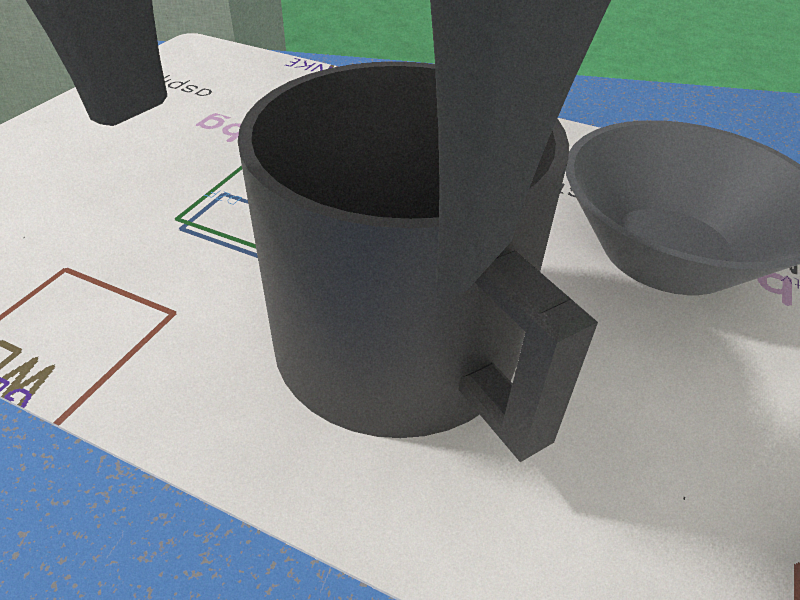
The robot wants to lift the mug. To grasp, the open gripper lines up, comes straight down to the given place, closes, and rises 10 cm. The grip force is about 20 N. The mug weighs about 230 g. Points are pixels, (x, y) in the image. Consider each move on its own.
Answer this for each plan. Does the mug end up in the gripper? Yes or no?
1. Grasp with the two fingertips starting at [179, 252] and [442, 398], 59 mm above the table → No
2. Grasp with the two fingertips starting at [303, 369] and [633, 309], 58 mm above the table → Yes
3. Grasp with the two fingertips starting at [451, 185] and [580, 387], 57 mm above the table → Yes
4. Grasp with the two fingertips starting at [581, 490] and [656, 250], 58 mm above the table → No
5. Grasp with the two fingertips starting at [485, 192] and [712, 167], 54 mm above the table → Yes
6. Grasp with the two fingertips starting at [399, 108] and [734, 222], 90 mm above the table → No
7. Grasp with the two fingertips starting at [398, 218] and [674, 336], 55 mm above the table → Yes
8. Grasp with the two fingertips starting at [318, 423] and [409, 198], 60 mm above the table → Yes
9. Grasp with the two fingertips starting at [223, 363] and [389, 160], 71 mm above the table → Yes
